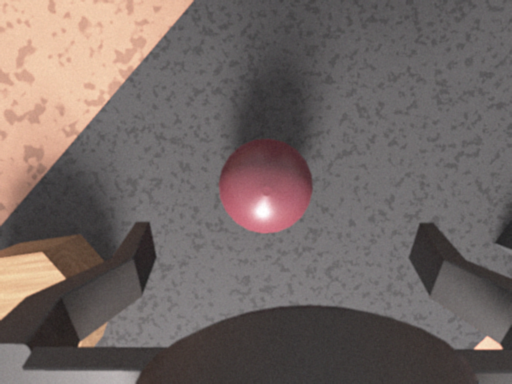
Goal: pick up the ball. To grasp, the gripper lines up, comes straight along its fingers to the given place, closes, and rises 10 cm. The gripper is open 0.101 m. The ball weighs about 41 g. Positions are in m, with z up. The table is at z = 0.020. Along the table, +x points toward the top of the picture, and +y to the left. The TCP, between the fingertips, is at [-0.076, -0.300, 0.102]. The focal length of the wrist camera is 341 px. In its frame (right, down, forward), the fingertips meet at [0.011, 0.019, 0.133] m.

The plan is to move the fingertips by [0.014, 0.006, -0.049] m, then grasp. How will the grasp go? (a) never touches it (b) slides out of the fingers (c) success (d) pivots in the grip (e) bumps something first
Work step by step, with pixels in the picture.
Open fingertips: [169, 191] and [361, 191]
Their height above the table: 0.032 m
Way in: clear.
The fingers overlap it by 0.018 m from their tips.
Width at the pads: 0.047 m
Once gripped, the pads press on it about 15° from head-on.
Weight: about 41 g
Center of mass: [265, 186]
The pads can hold that.
Answer: c
